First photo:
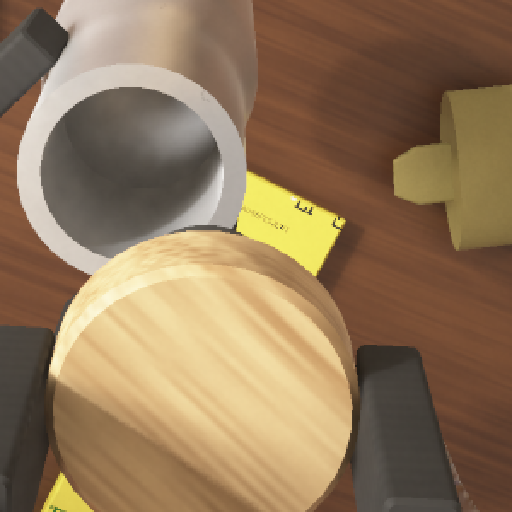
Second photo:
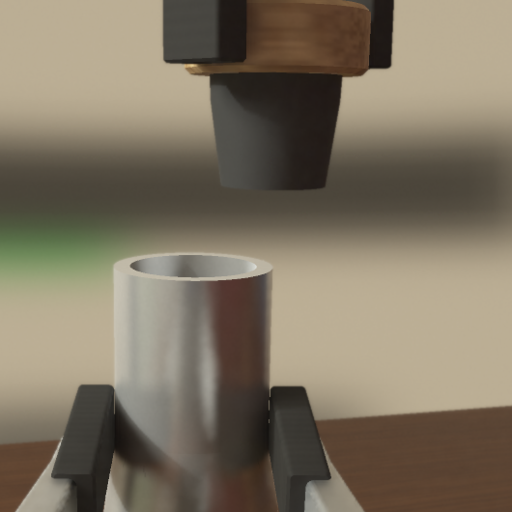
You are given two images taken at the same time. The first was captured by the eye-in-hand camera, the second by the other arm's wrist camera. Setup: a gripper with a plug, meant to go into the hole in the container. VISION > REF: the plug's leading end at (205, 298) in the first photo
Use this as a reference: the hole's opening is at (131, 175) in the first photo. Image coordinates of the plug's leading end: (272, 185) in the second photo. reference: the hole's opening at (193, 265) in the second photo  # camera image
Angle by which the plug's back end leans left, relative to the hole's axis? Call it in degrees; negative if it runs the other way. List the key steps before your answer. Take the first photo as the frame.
Leading end at (205, 298)
30 mm back along its center line: (202, 409)
If it were straight, that would be at (202, 409)
The difference has a component of 0.0 px right
At about 9.63 px/mm, that's 0.0 / 9.63 = 0.0 mm
Its back end leans asin(0.0 / 30) = 0° that way
Final answer: 0
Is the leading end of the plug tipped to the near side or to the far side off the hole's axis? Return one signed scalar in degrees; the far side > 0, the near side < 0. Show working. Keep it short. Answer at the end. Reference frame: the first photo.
If it were straight, the plug would be seen about 22° from end-on
It's seen about 22° from end-on
Its back end leans 22 - 22 = 0°
Final answer: 0
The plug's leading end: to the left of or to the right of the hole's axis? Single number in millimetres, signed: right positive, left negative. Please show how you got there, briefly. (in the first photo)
Leading end at (205, 298), hole at (131, 175)
Gap along the axis ≈ 15.2 mm
Pushed straight in, it lands at (206, 254)
Its miss has a component of 81.9 px right
Scale that way ≈ 7.65 px/mm
Offset = 81.9 / 7.65 = 10.7 mm
Final answer: 10.7
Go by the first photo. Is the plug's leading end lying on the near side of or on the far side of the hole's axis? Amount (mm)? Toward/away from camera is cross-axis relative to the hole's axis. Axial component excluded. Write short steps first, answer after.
The first photo: leading end at (205, 298), hole at (131, 175)
The second photo: leading end at (272, 185), hole at (193, 265)
Let g be the gap along the axis, d the offset away from the first photo's camera, and s the offset to the right in the first photo
s ≈ 10.7 mm
In the first photo it looks 13.2 mm out along the axis: 0.31 g + 0.95 d - 0.08 s = 13.2
In the second photo it looks 14.9 mm out along the axis: 0.98 g - 0.14 d + 0.11 s = 14.9
Solving: g = 15.4 mm, d = 9.8 mm
Final answer: far side, 9.8 mm
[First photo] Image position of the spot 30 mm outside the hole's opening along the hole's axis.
(116, 258)
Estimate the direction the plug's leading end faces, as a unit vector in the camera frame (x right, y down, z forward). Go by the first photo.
[0.02, -0.29, 0.96]
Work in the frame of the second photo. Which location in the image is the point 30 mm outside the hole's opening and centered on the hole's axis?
(194, 102)
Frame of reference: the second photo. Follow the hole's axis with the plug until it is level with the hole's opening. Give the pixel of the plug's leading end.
(270, 266)
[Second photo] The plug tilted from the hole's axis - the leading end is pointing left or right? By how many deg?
0°
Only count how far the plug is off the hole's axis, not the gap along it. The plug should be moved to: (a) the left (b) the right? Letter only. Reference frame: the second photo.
a
